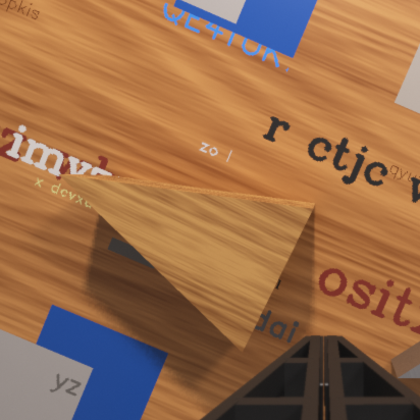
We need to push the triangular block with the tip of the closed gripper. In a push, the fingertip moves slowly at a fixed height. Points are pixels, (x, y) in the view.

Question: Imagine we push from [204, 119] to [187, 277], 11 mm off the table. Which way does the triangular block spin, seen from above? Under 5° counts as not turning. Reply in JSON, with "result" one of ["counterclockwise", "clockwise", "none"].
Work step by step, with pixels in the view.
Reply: In the view, it goes mostly down.
The center of mass is at [216, 239]. Projected to the push's height, it's at [221, 236].
The push's line passes left of the center of mass.
Pushing down, left of the center of mass, turns it counterclockwise.
Answer: {"result": "counterclockwise"}
